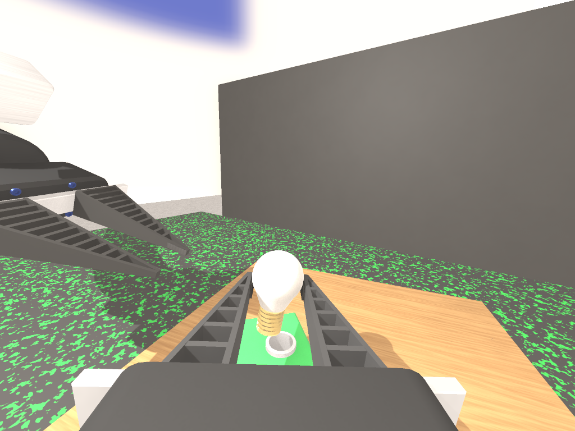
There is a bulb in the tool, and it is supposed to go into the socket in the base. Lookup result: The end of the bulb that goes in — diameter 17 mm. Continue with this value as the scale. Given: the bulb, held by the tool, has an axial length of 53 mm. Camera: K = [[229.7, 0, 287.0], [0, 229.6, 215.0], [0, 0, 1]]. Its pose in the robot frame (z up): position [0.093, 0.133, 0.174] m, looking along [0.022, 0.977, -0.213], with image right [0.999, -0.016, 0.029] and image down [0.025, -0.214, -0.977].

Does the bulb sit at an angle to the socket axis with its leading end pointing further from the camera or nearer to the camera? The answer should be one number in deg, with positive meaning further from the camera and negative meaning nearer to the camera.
-4

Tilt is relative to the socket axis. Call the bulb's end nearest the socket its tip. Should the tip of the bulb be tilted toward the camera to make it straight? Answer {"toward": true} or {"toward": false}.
{"toward": false}

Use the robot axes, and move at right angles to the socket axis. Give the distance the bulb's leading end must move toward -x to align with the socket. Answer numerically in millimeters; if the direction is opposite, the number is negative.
-8.5

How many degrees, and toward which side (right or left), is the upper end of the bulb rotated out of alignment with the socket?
9° to the right

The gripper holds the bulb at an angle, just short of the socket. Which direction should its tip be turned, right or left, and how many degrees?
Right, 9 degrees

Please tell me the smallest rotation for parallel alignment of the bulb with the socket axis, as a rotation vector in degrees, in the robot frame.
[4, -9, 0]

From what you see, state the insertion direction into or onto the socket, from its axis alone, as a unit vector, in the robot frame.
[0.00, 0.00, -1.00]

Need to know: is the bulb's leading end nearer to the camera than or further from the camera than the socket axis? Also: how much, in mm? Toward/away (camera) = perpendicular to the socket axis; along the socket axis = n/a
nearer, 13.2 mm

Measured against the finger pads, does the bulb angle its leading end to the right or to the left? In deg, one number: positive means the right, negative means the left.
-6

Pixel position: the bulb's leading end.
[268, 328]

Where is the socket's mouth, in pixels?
[280, 341]

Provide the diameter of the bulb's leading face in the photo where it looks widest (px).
23 px

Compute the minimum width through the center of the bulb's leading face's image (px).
15 px

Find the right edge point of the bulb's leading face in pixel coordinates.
[280, 330]

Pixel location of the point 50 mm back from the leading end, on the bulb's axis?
[281, 257]

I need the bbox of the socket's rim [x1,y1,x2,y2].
[268, 332, 292, 350]

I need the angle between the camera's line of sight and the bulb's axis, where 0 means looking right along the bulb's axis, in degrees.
55°

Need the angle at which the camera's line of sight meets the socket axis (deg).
49°

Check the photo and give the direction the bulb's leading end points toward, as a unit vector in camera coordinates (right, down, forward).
[-0.18, 0.97, 0.14]

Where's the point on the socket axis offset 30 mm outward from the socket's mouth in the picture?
[281, 305]

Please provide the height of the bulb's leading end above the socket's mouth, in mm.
21.5 mm

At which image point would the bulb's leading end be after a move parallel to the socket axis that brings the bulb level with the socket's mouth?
[268, 356]

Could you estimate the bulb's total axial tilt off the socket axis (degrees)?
9°
